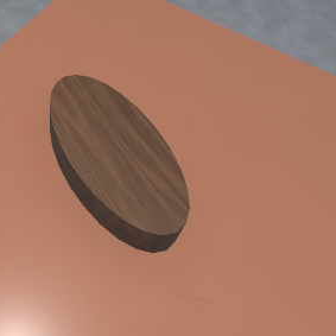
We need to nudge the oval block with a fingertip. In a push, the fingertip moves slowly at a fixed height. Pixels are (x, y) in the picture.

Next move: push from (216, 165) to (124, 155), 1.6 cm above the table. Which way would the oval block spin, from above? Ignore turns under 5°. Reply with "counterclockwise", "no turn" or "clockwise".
no turn
